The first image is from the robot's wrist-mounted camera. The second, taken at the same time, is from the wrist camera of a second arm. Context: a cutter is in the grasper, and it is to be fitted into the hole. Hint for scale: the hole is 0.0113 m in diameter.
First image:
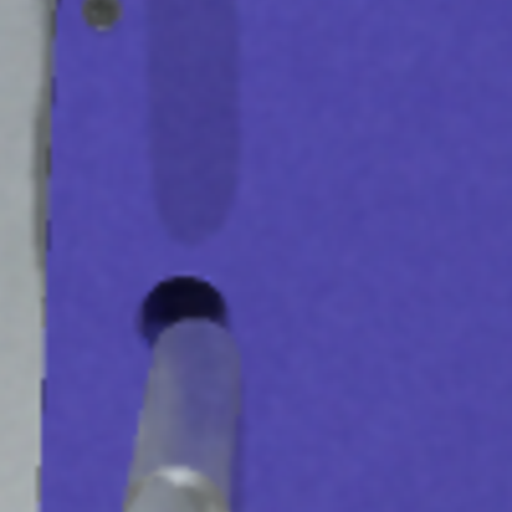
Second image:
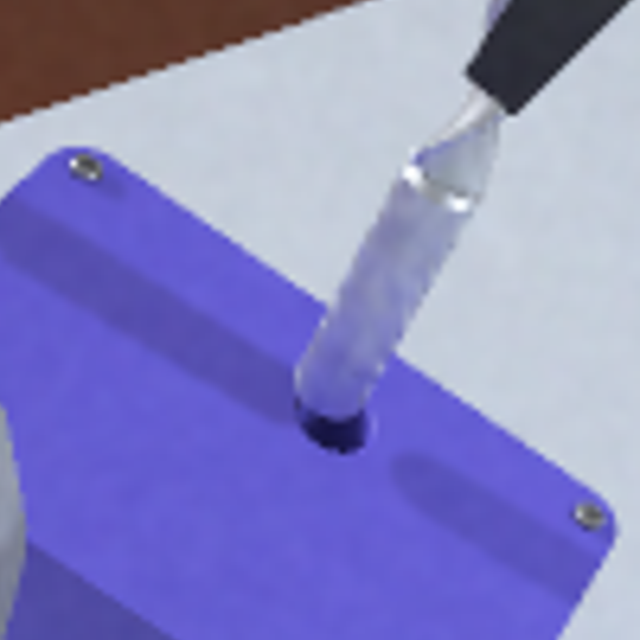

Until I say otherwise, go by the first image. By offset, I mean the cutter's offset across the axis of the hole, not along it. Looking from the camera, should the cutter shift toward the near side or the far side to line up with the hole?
Near side
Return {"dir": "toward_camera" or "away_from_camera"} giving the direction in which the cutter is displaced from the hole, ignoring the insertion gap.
{"dir": "away_from_camera"}
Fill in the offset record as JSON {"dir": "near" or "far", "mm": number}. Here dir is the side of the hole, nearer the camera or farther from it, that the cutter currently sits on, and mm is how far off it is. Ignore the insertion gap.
{"dir": "far", "mm": 3.1}
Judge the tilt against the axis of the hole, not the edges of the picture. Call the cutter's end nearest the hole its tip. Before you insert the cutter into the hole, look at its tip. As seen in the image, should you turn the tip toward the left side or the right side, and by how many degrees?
The left side, 4 degrees
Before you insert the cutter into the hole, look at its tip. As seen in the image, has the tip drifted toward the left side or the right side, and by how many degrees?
The right side, 4 degrees
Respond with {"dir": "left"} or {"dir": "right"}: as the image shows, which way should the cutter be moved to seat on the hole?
{"dir": "left"}
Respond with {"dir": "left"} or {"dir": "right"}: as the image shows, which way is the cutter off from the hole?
{"dir": "right"}
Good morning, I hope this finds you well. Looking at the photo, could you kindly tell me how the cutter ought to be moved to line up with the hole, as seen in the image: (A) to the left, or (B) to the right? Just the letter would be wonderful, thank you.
A
